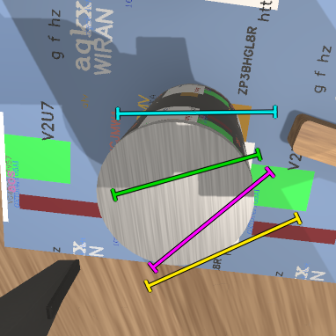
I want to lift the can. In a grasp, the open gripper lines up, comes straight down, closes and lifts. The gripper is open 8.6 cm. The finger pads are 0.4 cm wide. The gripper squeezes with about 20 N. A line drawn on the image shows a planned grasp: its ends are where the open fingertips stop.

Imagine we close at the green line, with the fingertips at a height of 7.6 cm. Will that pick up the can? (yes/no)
yes
